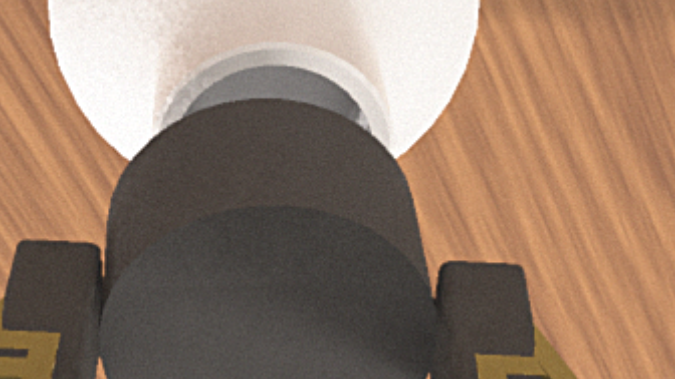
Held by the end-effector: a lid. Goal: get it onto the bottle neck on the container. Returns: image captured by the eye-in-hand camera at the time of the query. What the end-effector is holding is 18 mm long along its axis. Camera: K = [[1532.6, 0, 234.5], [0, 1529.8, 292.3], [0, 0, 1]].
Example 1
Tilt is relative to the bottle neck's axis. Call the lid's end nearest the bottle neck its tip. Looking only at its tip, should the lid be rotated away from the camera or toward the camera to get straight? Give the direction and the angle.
Away from the camera, 2°
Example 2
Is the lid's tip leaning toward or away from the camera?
It's leaning toward the camera.
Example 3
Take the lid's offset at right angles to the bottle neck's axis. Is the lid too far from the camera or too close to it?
Too far from the camera, by 2.8 mm.
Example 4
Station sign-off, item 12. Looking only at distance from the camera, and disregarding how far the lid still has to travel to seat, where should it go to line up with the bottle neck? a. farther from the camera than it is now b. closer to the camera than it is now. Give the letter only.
b
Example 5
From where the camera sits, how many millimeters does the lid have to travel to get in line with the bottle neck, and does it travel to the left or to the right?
1.7 mm, to the right
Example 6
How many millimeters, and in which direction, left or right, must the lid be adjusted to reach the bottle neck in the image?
1.7 mm, right
